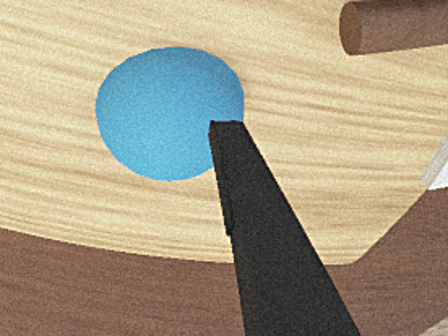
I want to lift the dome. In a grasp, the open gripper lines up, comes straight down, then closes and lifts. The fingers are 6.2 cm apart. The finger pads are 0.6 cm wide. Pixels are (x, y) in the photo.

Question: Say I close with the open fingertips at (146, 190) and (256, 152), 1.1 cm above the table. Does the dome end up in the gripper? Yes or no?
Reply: No
